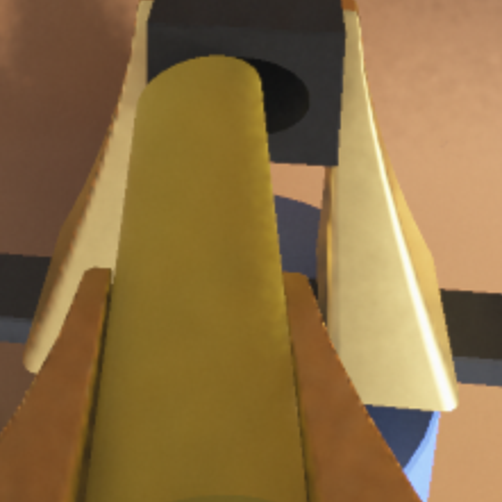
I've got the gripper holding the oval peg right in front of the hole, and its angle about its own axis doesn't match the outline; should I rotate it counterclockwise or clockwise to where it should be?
Rotate it 25° clockwise.
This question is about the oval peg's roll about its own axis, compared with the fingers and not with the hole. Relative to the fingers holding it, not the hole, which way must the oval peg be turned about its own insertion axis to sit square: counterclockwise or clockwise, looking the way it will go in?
Clockwise
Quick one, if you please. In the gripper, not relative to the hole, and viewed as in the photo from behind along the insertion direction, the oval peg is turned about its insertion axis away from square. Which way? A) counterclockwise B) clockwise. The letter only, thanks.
A
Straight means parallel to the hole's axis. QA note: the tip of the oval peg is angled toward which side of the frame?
Left
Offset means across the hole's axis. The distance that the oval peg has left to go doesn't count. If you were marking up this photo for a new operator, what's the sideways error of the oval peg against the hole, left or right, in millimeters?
Left, 6 mm
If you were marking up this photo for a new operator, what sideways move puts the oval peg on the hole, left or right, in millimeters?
Right, 6 mm
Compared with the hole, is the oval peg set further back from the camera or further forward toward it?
Further back
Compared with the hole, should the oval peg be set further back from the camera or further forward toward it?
Further forward
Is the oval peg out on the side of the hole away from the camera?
Yes
